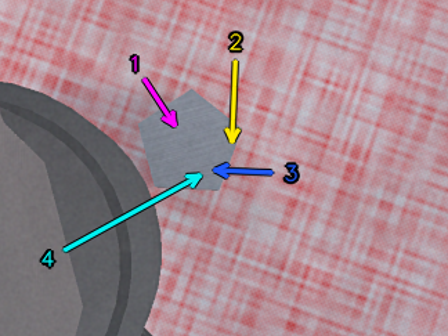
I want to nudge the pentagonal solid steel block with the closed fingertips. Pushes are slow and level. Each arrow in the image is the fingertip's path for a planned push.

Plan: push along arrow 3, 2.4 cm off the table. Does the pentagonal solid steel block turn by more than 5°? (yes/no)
yes

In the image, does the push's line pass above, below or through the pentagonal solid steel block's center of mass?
Below it

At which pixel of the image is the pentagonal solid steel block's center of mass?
[189, 146]

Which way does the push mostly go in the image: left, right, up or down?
left

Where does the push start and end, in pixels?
From [271, 172] to [215, 170]
